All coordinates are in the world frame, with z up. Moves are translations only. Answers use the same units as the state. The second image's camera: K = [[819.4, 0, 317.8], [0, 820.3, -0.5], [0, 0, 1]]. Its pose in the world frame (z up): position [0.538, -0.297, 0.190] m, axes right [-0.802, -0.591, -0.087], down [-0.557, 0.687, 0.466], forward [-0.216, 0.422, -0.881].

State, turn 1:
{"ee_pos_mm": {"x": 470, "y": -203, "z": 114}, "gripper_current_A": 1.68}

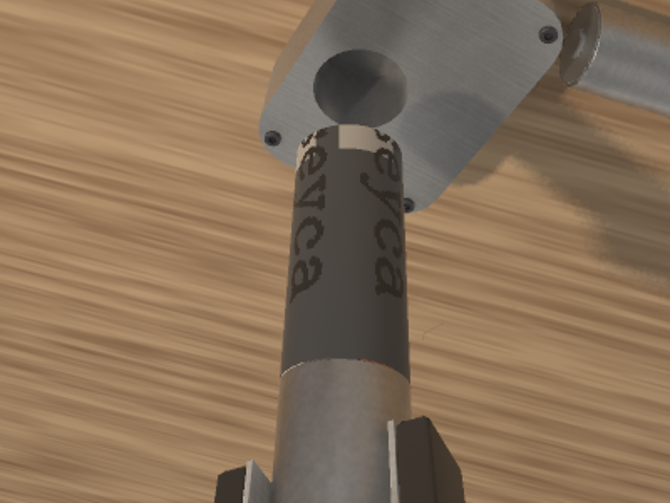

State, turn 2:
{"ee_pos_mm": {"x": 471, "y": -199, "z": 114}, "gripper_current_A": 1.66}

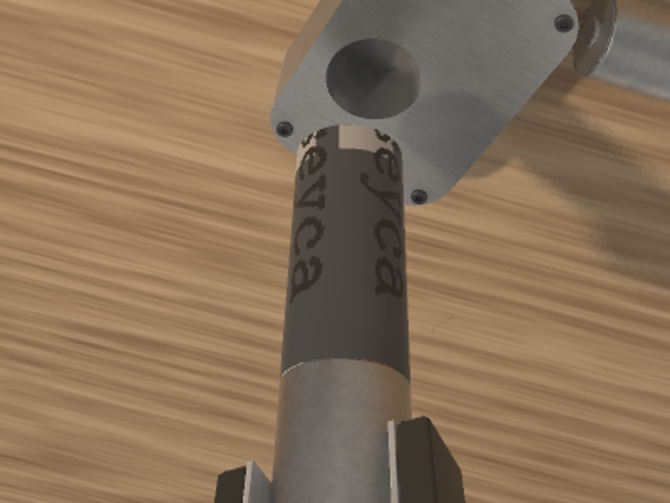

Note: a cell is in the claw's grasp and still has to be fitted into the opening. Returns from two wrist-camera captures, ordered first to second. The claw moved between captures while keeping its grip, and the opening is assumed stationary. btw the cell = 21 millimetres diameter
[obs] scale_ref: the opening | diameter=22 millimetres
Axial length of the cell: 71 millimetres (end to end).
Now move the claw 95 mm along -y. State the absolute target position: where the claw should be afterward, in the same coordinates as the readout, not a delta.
{"x": 471, "y": -294, "z": 114}
